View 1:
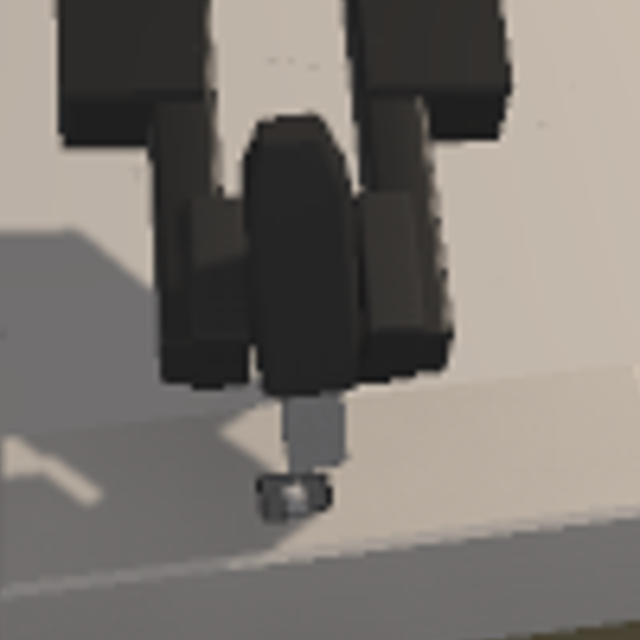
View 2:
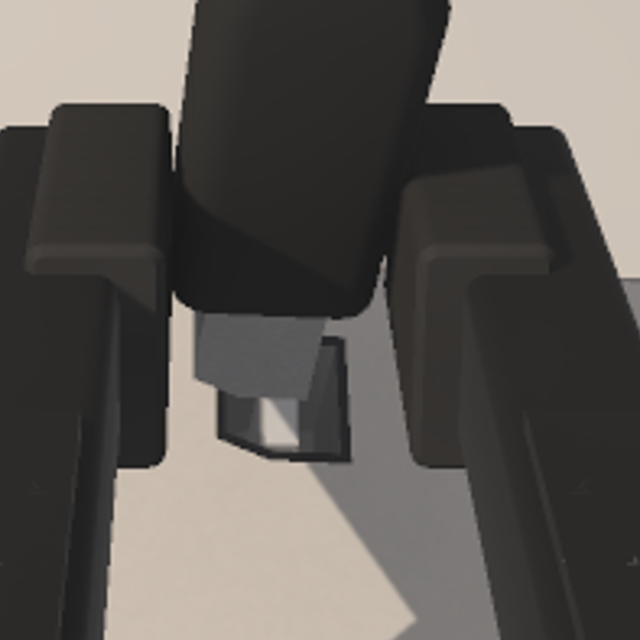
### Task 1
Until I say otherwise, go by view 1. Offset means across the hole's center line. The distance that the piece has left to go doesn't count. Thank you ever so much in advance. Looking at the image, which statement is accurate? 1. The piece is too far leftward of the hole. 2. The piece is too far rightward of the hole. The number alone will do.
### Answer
2

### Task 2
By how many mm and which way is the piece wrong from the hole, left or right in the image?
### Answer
2.9 mm right

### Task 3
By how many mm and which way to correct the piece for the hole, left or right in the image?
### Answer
2.9 mm left
